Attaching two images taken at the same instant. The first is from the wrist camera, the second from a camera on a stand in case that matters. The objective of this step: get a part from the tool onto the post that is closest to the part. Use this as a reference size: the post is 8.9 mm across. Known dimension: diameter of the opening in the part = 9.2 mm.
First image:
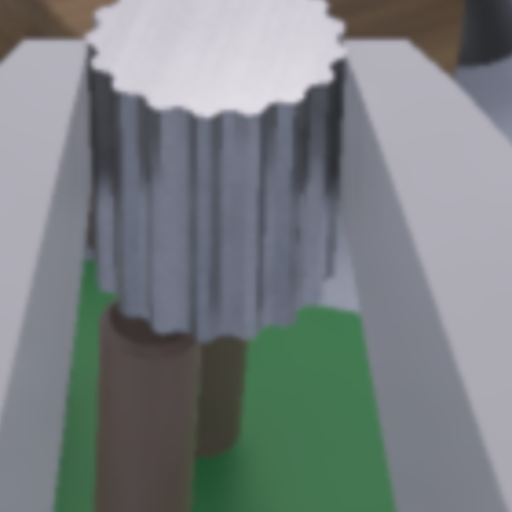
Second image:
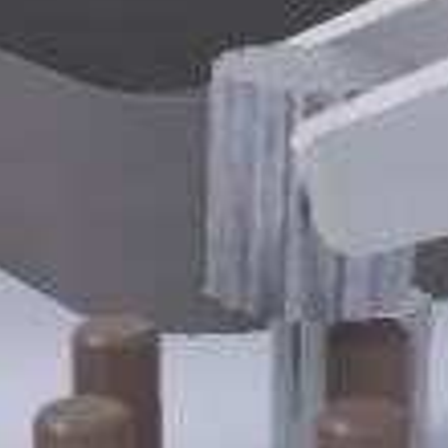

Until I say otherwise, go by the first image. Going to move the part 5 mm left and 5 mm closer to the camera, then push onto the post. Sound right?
No. Swing the part's tail end 3° right, pivoting on its leading end. Then make that move, and guide it straight on.
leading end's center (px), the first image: [214, 257]
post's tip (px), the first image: [151, 317]
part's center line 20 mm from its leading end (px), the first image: [216, 71]
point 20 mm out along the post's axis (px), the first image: [161, 127]
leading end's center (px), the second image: [309, 288]
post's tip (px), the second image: [367, 327]
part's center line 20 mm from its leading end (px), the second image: [317, 99]
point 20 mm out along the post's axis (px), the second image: [369, 134]
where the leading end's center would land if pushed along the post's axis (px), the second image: [309, 315]
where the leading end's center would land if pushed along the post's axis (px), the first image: [212, 282]
